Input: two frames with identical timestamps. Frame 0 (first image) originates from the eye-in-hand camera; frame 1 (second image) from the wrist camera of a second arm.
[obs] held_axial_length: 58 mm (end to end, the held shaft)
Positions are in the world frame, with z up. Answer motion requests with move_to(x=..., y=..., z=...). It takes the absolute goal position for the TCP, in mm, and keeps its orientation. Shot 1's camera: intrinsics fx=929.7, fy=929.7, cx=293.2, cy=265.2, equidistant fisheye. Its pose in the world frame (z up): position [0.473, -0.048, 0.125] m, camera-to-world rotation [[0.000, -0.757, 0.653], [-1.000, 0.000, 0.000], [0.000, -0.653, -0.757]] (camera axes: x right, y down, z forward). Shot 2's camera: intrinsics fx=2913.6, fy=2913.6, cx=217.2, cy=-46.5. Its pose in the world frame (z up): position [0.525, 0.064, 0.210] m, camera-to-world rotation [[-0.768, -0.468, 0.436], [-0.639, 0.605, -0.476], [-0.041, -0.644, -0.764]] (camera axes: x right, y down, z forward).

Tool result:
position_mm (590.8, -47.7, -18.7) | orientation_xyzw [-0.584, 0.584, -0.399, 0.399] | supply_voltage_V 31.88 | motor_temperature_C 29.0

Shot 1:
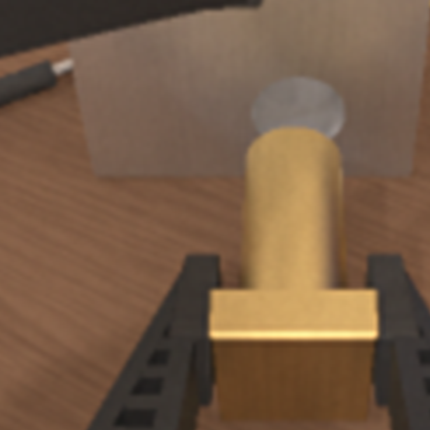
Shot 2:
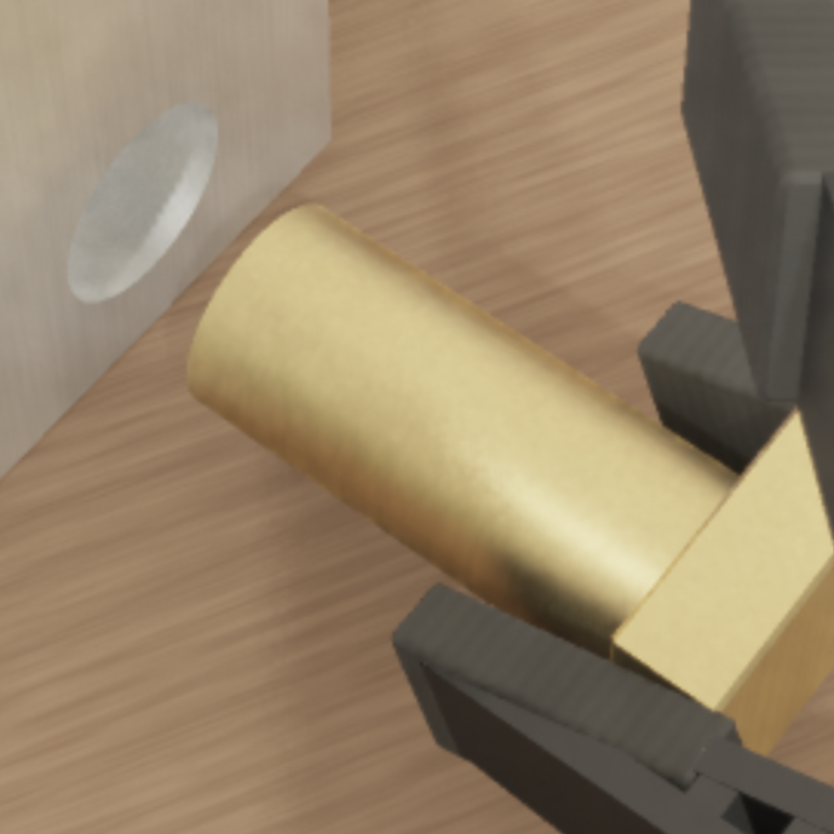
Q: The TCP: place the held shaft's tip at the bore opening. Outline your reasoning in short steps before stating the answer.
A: Now at (590.8, -47.7, -18.7)
Move by (15.0, -1.1, 1.6)
x: 590.8 + 15.0 = 605.8
y: -47.7 - 1.1 = -48.8
z: -18.7 + 1.6 = -17.1
Answer: move_to(x=605.8, y=-48.8, z=-17.1)
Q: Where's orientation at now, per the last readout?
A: [-0.584, 0.584, -0.399, 0.399]
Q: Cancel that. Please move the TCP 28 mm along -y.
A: move_to(x=590.8, y=-75.7, z=-18.7)
